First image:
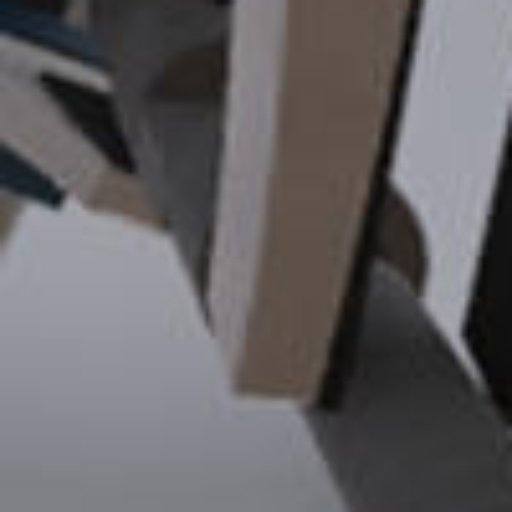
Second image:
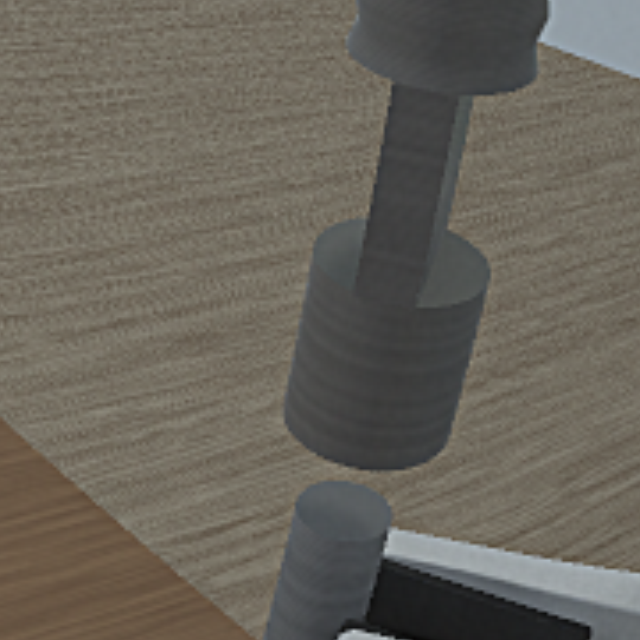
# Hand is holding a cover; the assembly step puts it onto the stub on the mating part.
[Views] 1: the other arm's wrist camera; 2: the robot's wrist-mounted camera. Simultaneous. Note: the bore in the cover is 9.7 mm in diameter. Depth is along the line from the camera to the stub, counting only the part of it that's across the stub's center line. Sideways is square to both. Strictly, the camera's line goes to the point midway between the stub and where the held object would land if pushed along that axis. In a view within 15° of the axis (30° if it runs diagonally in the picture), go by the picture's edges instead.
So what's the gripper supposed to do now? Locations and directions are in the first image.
It's lined up and straight, so slide it straight on.
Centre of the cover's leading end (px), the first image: (314, 274)
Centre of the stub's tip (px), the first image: (346, 328)
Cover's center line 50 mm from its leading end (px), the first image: (207, 95)
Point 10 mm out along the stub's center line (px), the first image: (316, 276)
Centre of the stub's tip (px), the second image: (344, 510)
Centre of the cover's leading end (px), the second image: (366, 421)
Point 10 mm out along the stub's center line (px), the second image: (365, 426)
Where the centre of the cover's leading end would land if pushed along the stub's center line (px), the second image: (344, 510)
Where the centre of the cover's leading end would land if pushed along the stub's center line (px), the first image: (346, 328)
